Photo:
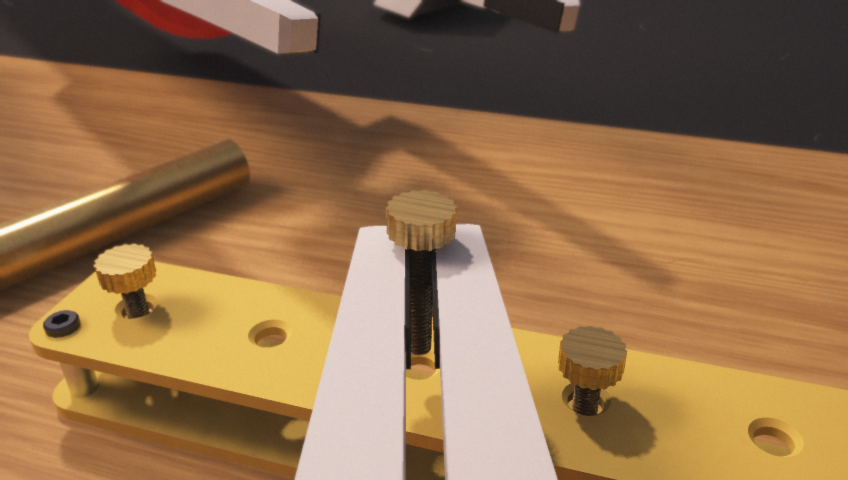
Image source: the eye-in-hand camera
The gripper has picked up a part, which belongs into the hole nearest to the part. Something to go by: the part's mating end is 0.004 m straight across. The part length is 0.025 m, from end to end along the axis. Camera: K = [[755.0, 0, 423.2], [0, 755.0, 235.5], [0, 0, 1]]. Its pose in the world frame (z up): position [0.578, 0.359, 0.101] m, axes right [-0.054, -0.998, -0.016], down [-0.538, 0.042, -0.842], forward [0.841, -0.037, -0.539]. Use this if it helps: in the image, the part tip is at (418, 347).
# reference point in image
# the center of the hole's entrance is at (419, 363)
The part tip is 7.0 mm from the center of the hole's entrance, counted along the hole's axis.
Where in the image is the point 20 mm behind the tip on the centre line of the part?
(421, 237)
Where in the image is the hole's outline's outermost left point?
(401, 364)
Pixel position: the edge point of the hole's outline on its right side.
(436, 363)
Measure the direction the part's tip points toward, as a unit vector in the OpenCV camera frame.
[-0.02, 0.85, 0.53]
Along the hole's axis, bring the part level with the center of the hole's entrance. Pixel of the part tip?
(419, 381)
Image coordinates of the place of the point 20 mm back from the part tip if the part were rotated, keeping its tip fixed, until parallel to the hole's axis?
(415, 237)
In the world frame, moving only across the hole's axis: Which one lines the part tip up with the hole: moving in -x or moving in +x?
+x
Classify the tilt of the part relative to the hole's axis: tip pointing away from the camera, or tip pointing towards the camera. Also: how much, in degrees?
towards, 0.5°
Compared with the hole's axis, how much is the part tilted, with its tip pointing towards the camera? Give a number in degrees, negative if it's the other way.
0.5
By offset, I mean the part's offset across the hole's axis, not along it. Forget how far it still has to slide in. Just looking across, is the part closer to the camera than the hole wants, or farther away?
closer
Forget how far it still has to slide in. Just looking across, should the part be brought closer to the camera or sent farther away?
farther away
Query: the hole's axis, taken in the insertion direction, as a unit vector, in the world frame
[0.00, 0.00, -1.00]
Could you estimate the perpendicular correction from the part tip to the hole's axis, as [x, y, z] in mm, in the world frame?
[4.2, -0.1, 0.0]
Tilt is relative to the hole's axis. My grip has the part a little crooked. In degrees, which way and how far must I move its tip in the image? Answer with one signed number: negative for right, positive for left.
-2.1°
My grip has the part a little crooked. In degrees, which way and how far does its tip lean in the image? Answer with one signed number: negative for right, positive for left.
2.1°
